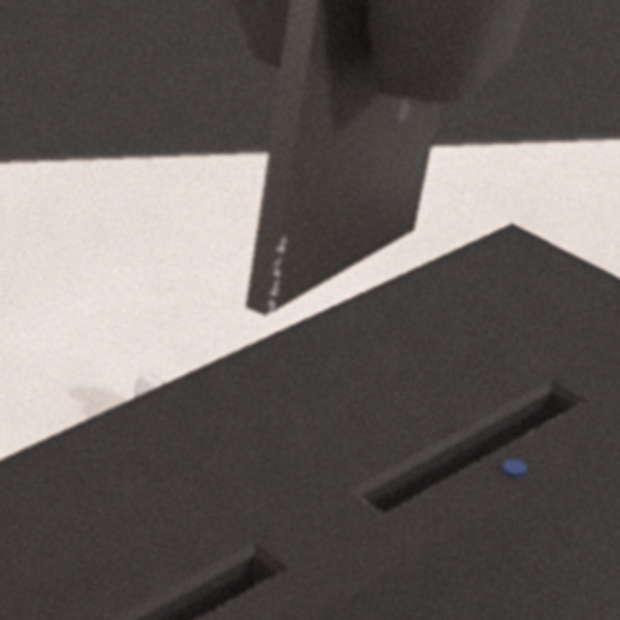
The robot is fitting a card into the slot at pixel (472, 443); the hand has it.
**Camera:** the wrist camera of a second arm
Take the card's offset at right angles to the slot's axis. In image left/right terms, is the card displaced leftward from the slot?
Yes

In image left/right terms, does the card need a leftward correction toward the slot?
No

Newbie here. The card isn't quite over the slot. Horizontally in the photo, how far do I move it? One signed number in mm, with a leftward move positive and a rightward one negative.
-13.0 mm

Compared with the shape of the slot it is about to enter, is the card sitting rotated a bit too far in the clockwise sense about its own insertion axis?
No

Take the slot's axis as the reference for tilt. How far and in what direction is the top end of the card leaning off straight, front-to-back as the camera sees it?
7° away from the camera

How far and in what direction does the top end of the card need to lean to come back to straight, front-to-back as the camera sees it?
7° toward the camera

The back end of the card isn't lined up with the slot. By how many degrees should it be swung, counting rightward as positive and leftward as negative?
-6°

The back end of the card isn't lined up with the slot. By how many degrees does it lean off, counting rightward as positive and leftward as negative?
+6°

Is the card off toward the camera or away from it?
toward
